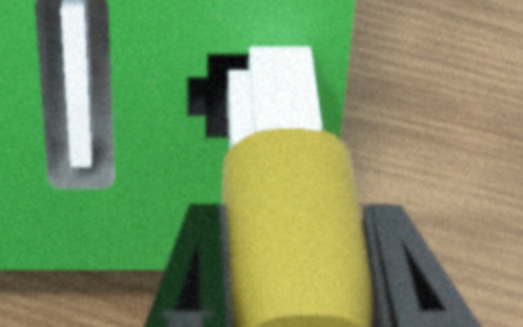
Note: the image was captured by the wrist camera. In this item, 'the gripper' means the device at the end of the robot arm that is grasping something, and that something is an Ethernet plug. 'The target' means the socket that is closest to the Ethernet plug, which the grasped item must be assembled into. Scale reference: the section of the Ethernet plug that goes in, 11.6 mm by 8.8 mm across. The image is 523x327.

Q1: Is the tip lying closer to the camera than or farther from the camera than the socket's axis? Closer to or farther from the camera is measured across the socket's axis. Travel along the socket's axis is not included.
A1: closer
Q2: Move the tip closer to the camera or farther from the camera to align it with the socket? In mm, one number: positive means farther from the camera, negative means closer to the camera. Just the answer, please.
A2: 1.0
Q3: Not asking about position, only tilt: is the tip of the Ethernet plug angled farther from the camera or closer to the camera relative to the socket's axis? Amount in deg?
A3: 0.1° closer
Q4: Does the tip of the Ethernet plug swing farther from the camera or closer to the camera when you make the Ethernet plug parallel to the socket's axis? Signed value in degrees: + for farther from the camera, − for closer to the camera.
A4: 0.1
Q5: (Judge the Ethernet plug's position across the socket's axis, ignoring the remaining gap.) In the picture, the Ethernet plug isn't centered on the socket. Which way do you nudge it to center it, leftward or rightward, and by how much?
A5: Leftward, 4.5 mm
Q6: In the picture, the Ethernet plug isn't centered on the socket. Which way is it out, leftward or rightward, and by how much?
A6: Rightward, 4.5 mm
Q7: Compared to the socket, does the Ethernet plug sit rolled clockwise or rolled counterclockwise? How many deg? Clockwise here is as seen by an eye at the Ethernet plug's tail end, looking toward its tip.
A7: 0.0°
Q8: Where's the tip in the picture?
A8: [277, 87]
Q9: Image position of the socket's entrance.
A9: [238, 96]
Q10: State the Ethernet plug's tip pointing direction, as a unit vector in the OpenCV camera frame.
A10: [0.00, -0.63, 0.78]
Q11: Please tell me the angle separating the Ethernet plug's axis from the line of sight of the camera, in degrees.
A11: 38.5
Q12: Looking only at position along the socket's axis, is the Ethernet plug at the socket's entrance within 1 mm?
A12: yes
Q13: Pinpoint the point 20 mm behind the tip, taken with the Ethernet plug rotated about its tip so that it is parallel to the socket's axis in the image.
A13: [289, 209]
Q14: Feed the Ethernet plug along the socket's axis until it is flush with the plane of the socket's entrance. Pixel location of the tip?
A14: [277, 86]
